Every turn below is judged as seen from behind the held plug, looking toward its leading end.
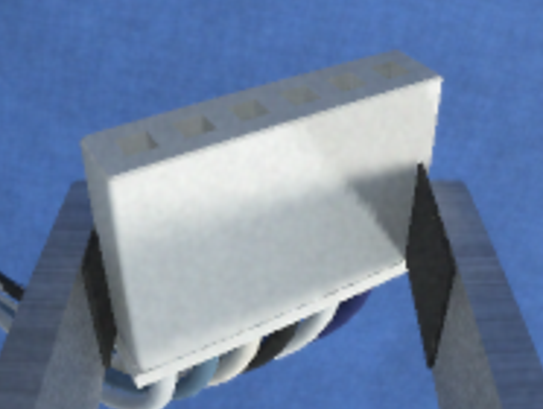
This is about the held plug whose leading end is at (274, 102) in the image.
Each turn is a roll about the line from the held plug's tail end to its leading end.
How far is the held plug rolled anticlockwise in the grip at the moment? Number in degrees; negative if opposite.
-31
